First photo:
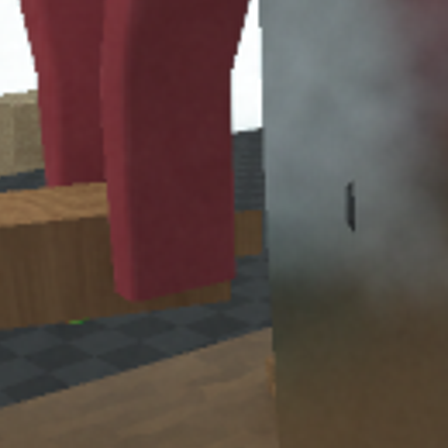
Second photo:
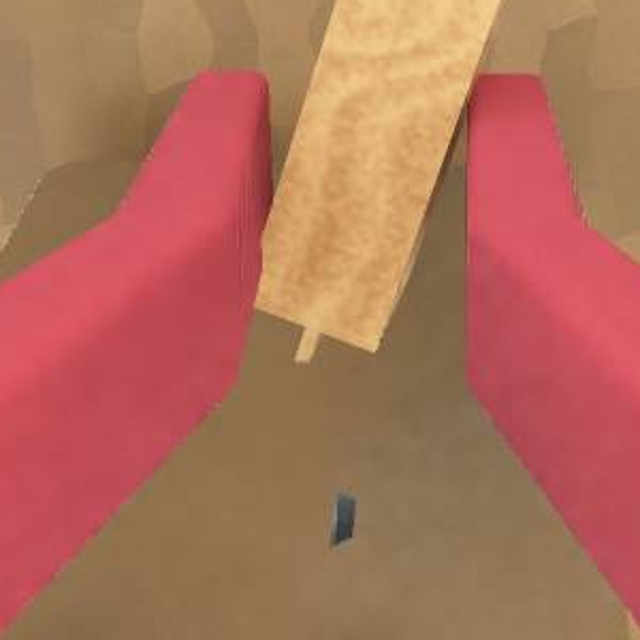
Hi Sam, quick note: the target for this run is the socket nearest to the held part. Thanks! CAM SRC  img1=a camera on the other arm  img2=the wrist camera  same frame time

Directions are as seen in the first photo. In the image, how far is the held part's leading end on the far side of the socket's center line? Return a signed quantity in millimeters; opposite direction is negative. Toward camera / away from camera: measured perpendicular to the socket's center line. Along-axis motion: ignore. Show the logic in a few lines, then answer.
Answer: The first photo: leading end at (261, 230), socket at (350, 206)
The second photo: leading end at (309, 346), socket at (343, 518)
Let g be the gap along the axis, d the offset away from the first photo's camera, and s the offset downward in the first photo
s ≈ 0.8 mm
In the first photo it looks 13.3 mm out along the axis: 0.8 g + 0.6 d = 13.3
In the second photo it looks -2.7 mm across the axis (right is positive): 0.97 d - 0.22 s = -2.7
Solving: g = 18.6 mm, d = -2.6 mm
Final answer: -2.6

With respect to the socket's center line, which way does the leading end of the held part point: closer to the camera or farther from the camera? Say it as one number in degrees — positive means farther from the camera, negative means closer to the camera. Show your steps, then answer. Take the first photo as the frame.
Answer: If it were straight, the held part would be seen about 59° from end-on
It's seen about 76° from end-on
Its tail end leans 76 - 59 = 17° farther from the camera, so its leading end points closer to the camera
Final answer: -17

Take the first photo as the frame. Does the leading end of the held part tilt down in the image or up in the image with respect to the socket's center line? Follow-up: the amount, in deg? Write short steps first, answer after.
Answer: Leading end at (261, 230)
30 mm back along its center line: (54, 253)
If it were straight, that would be at (67, 270)
The difference has a component of 19.1 px up in the image
At about 7.49 px/mm, that's 19.1 / 7.49 = 2.6 mm
Its tail end leans asin(2.6 / 30) = 5° that way, so its leading end points down in the image
Final answer: 5 degrees down

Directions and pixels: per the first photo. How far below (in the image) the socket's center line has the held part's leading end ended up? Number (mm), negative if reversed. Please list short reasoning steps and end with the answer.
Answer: Leading end at (261, 230), socket at (350, 206)
Gap along the axis ≈ 18.6 mm
Pushed straight in, it lands at (361, 209)
Its miss has a component of 5.0 px down in the image
Scale that way ≈ 6.3 px/mm
Offset = 5.0 / 6.3 = 0.8 mm
Final answer: 0.8

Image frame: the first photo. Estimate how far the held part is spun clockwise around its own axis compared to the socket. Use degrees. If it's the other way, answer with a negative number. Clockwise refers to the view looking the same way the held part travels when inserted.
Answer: 10

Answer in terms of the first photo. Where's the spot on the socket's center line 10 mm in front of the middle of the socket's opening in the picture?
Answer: (299, 216)

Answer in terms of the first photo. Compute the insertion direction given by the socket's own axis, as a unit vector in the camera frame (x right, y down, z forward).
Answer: [0.79, -0.15, 0.60]

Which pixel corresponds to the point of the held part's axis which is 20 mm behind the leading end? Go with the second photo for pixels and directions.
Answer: (375, 152)

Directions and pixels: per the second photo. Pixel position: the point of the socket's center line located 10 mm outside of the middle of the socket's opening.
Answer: (342, 428)

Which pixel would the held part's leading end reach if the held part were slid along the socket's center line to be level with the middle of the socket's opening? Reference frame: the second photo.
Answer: (314, 518)
